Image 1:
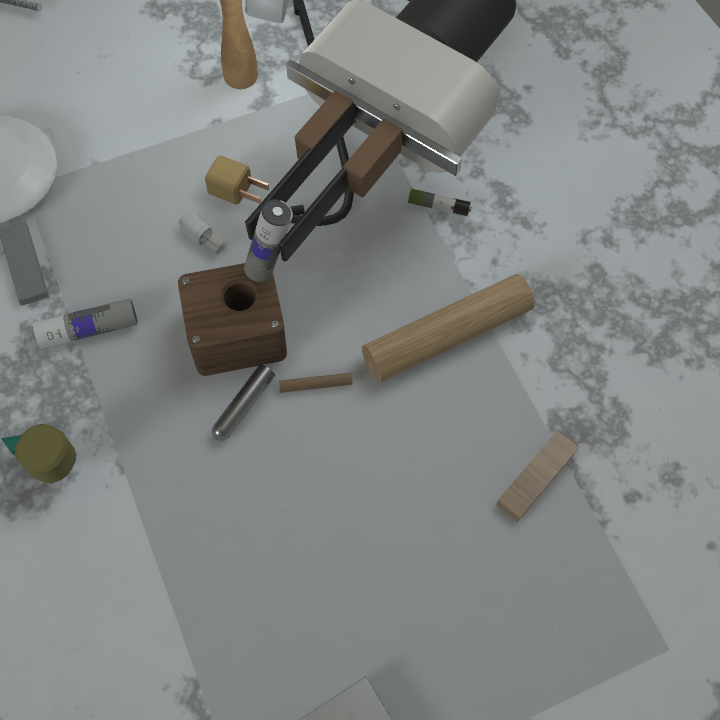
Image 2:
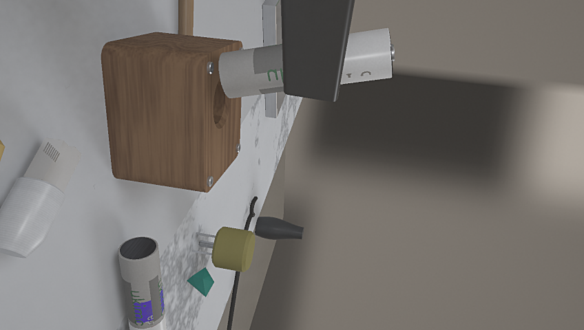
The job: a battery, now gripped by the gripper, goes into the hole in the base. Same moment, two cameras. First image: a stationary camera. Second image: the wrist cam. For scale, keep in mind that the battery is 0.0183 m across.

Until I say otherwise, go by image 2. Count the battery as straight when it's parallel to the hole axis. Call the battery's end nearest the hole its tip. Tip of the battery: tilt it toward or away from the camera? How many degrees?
Toward, 2°
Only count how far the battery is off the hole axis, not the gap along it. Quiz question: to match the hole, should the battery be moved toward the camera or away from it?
Away from it
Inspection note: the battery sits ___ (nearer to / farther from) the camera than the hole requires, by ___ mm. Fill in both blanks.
Nearer to, 16.1 mm
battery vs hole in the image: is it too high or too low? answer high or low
high
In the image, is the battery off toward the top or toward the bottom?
Top
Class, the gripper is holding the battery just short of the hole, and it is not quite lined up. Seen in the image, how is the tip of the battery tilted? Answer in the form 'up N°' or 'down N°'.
down 14°
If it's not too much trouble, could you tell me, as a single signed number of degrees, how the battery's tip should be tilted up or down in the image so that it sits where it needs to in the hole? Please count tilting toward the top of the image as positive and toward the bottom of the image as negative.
+14°
